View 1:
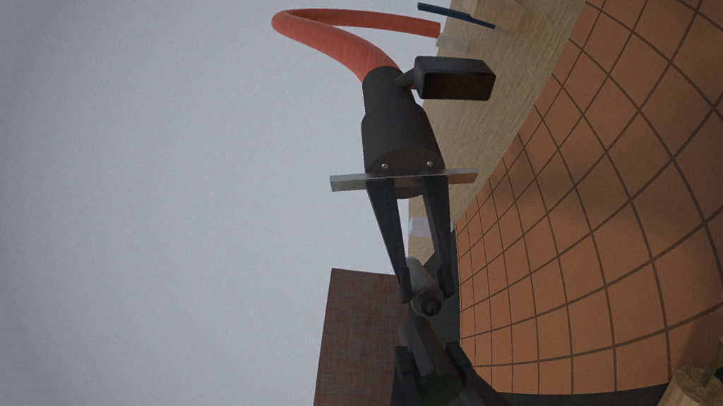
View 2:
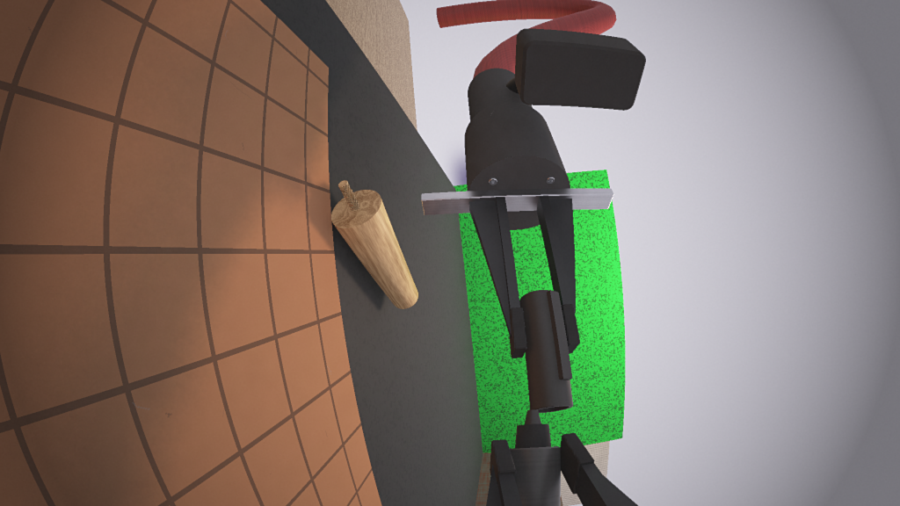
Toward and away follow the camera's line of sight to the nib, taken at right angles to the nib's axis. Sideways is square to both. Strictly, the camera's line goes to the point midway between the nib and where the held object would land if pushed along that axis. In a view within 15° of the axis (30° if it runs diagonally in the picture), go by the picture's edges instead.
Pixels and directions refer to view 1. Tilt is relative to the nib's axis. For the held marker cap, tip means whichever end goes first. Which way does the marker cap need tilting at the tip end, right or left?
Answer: Right
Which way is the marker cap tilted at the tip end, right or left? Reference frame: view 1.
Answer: Left
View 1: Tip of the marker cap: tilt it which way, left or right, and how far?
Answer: 2.3° to the right
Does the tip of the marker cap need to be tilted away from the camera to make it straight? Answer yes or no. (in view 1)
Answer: yes
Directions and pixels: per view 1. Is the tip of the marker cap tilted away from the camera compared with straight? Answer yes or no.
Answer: no
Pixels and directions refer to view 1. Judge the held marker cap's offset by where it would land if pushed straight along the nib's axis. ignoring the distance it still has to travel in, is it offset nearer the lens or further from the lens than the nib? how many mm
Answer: further from the lens, 6 mm
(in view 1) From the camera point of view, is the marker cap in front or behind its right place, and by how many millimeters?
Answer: Behind, 6 mm
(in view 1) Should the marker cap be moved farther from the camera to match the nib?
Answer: No
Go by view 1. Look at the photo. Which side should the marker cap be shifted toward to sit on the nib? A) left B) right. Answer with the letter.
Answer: B
